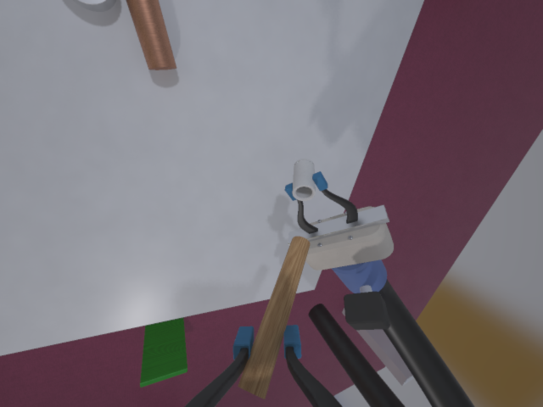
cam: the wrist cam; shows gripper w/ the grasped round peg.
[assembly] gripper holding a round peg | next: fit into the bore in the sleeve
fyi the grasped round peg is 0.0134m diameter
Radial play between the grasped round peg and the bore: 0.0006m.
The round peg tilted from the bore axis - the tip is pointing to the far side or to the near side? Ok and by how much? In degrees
far side, 4°

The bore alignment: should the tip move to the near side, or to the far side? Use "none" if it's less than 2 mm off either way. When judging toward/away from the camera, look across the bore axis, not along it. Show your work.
Tip at (301, 242), bore at (303, 193)
Gap along the axis ≈ 52.0 mm
Pushed straight in, it lands at (301, 190)
Its miss has a component of 3.0 px to the near side
Scale that way ≈ 0.8 px/mm
Offset = 3.0 / 0.8 = 3.8 mm
Final answer: far side

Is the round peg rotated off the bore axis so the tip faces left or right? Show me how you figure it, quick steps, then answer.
Tip at (301, 242)
50 mm back along its center line: (277, 313)
If it were straight, that would be at (300, 319)
The difference has a component of 22.5 px left
At about 1.78 px/mm, that's 22.5 / 1.78 = 12.6 mm
Its tail end leans asin(12.6 / 50) = 15° that way, so its tip points right
Final answer: right

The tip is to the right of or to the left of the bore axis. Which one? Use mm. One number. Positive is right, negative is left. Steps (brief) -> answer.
Tip at (301, 242), bore at (303, 193)
Gap along the axis ≈ 52.0 mm
Pushed straight in, it lands at (301, 190)
Its miss has a component of 2.4 px left
Scale that way ≈ 1.14 px/mm
Offset = 2.4 / 1.14 = 2.1 mm
Final answer: -2.1

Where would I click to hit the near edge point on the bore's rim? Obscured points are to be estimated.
(304, 187)

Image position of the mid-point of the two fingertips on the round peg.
(268, 332)

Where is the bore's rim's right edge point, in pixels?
(312, 193)

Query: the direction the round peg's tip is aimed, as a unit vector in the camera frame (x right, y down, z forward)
[0.33, -0.70, 0.63]
